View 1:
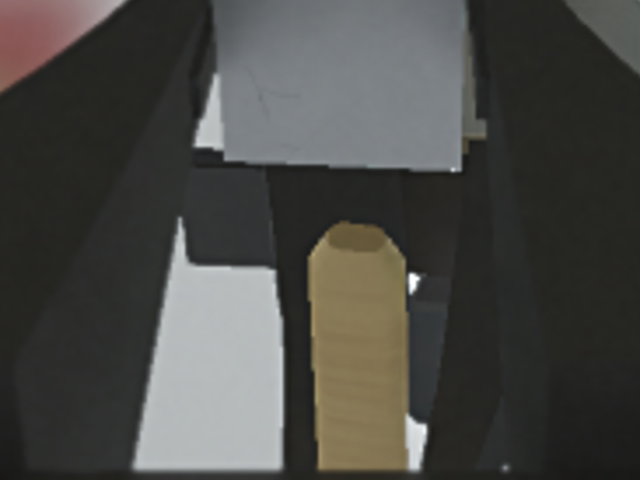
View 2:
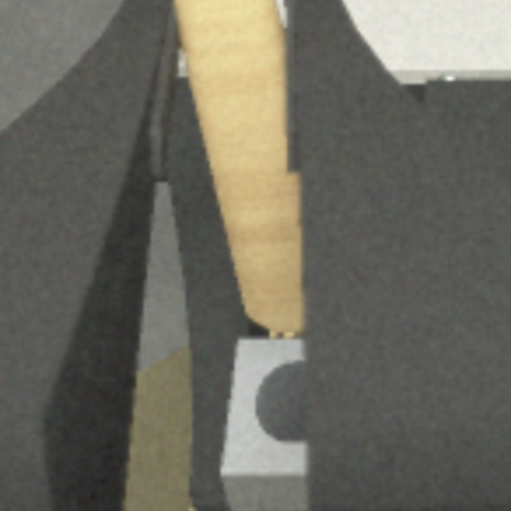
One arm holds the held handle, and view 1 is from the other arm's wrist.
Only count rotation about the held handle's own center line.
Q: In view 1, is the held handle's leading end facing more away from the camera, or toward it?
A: toward

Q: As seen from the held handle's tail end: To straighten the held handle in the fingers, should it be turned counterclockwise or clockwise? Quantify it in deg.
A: counterclockwise, 0.4°

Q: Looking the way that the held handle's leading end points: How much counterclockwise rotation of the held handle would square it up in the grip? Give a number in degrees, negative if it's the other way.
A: +0.4
